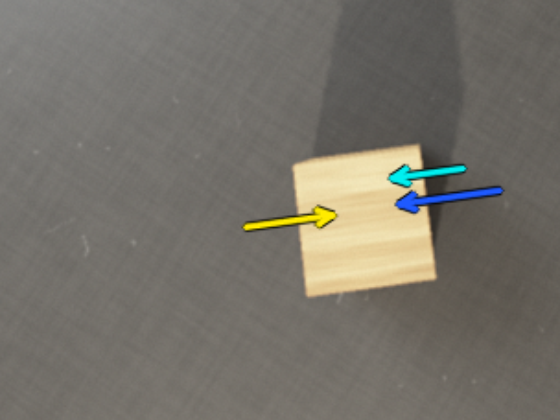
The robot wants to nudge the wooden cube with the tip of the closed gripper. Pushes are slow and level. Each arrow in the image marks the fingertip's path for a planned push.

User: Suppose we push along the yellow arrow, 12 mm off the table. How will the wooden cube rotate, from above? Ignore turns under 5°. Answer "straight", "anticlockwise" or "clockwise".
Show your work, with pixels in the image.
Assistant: The push goes from (246, 227) to (332, 215).
In the image, it goes mostly right.
The center of mass is at (368, 213).
The push's line passes through the center of mass.
Pushing right, through the center of mass, slides it with almost no turn.
Answer: straight
